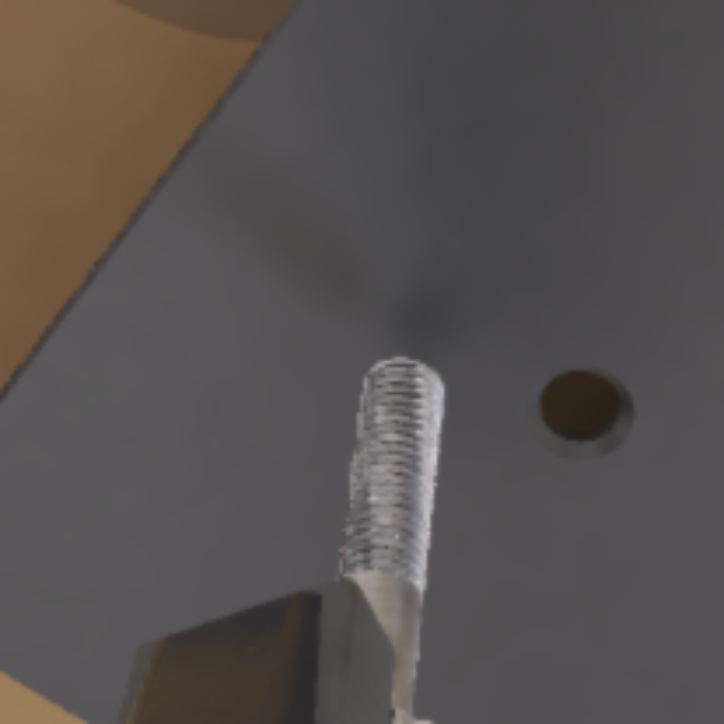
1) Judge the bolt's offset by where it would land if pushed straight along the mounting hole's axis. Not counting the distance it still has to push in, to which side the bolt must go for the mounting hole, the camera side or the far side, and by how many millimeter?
To the far side, 3 mm.
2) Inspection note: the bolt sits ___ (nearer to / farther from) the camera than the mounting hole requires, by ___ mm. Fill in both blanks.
Nearer to, 3 mm
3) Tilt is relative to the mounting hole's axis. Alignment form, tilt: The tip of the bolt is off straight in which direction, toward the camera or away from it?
The tip is off straight by 15° toward the camera.
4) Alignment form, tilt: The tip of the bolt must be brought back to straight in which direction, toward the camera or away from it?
The tip must be brought back 15° away from the camera.
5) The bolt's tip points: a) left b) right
a
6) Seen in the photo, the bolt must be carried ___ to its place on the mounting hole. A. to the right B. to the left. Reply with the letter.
A
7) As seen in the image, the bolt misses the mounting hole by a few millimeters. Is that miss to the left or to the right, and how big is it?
To the left, 13 mm
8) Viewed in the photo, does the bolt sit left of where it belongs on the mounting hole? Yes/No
Yes
